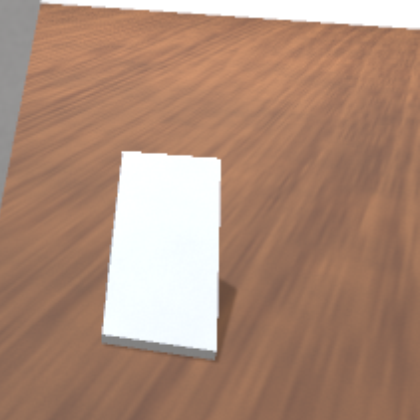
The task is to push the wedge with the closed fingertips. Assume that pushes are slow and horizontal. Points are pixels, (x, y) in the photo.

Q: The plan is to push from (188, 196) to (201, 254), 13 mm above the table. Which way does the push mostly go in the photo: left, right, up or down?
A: down

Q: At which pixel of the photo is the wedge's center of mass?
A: (160, 251)

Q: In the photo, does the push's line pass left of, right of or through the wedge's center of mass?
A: Right of it

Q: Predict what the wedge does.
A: It slides, and turns clockwise by about 20° (seen from above).
